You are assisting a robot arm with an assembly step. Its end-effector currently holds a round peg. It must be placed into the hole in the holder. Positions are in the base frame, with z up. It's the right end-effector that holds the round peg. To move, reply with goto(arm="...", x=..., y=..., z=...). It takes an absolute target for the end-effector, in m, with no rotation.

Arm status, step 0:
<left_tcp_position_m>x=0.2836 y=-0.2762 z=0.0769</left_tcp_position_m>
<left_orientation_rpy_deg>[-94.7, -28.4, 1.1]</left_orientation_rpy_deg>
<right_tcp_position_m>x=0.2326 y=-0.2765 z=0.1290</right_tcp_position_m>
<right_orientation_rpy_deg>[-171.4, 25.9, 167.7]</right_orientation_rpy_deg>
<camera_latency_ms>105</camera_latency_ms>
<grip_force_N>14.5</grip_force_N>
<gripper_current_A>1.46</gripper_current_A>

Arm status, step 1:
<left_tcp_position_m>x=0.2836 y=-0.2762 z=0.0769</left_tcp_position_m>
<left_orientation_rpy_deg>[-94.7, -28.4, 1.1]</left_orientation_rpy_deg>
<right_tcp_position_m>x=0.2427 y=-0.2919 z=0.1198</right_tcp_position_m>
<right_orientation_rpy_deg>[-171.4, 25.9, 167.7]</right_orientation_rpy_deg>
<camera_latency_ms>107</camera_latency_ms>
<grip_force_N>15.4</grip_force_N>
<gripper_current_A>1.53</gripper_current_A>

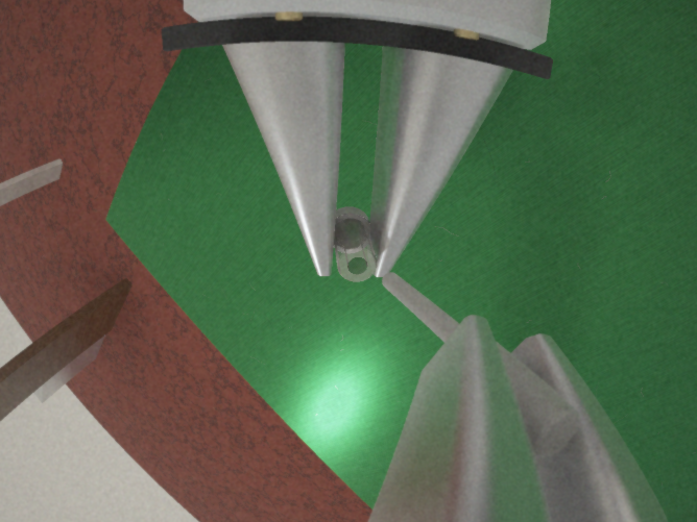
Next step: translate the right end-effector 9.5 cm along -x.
goto(arm="right", x=0.1477, y=-0.2919, z=0.1198)

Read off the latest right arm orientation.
[-171.4, 25.9, 167.7]

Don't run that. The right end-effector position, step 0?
x=0.2326 y=-0.2765 z=0.1290
